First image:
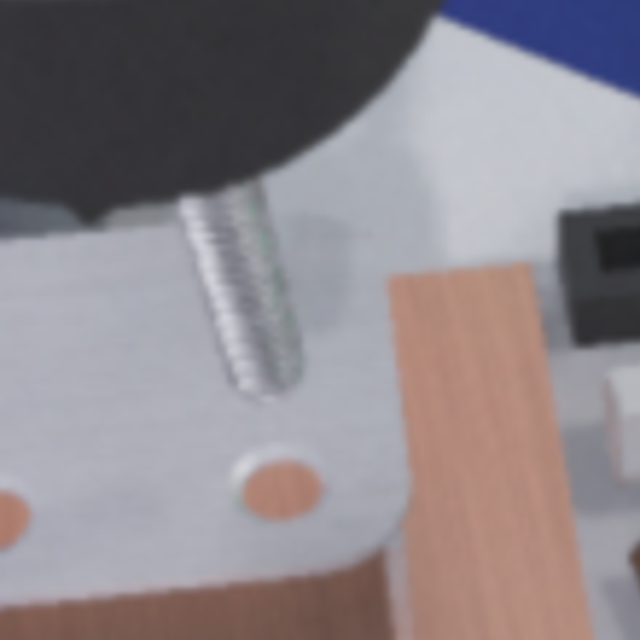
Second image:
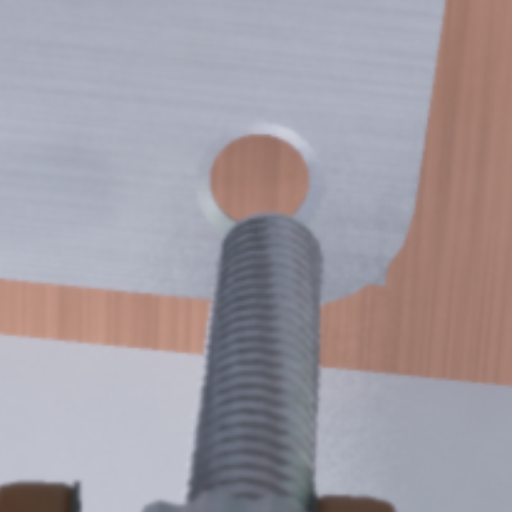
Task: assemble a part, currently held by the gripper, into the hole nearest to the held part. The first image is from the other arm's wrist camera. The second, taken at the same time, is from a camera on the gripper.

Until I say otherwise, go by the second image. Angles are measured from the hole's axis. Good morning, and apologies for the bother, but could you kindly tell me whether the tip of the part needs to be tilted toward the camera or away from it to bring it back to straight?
Away

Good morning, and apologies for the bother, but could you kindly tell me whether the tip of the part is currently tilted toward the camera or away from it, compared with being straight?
Toward

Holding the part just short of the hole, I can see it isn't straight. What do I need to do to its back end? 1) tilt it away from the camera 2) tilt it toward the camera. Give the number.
2

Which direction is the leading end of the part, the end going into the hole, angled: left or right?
right

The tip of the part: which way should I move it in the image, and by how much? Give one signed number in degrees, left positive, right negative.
4°

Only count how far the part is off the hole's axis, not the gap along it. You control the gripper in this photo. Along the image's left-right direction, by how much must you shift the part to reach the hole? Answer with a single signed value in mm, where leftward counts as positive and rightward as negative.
+1 mm
